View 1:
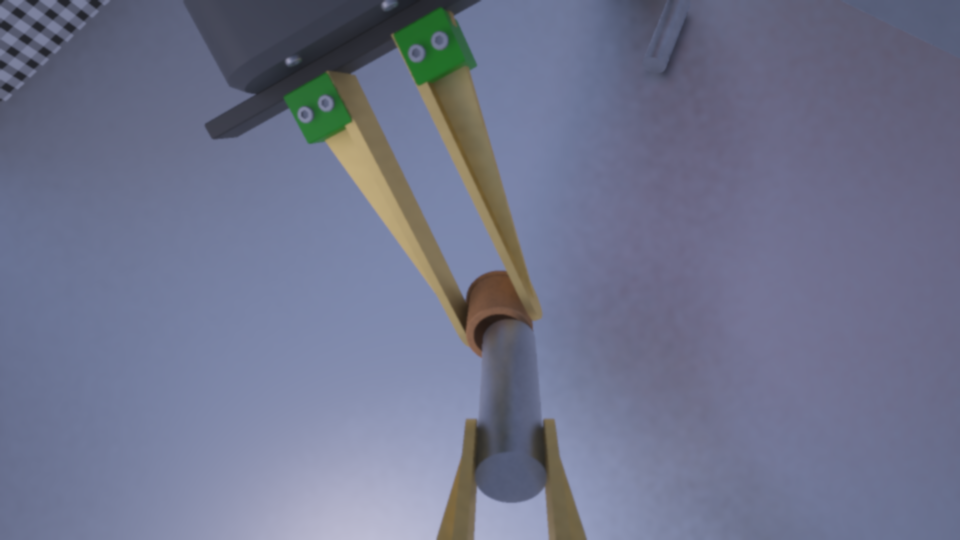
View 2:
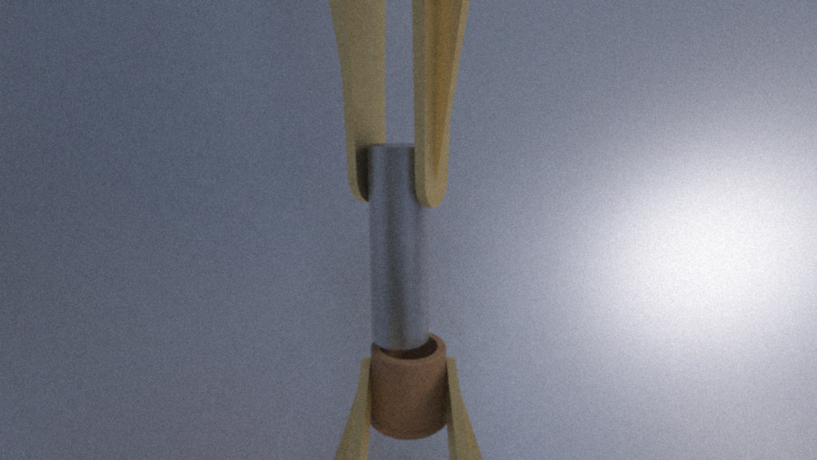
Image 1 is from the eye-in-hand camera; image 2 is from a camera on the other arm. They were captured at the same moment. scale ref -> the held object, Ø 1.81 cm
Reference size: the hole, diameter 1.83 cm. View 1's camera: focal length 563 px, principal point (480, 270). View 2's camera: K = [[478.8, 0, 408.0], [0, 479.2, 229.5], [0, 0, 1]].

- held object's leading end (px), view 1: (509, 341)
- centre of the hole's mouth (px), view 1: (499, 336)
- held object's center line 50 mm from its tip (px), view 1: (510, 450)
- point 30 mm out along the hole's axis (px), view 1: (498, 393)
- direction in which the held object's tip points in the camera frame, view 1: [0.04, -0.47, 0.88]
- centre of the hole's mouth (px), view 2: (408, 345)
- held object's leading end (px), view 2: (400, 336)
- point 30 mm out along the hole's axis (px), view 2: (408, 252)
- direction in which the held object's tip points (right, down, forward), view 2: [0.00, 0.97, 0.24]
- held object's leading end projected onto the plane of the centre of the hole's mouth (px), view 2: (400, 341)
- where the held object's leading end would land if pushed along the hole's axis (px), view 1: (509, 338)

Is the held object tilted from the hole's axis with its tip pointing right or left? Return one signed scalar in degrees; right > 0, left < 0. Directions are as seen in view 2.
0

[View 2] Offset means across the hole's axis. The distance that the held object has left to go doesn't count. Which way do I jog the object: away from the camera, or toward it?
toward

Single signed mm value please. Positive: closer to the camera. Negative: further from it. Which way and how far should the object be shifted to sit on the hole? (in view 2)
2.2
